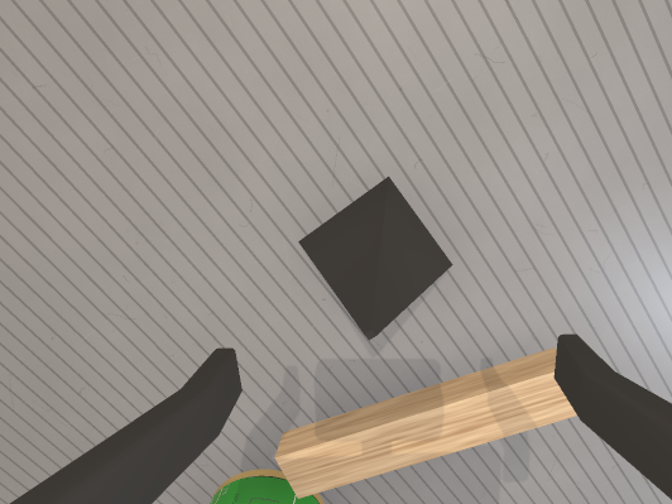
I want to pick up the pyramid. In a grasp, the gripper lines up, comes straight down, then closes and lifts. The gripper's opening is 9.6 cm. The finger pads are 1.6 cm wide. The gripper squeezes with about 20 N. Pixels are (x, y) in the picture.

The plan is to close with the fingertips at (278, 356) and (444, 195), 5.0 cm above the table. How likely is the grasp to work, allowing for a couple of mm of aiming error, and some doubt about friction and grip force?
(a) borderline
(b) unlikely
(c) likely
c
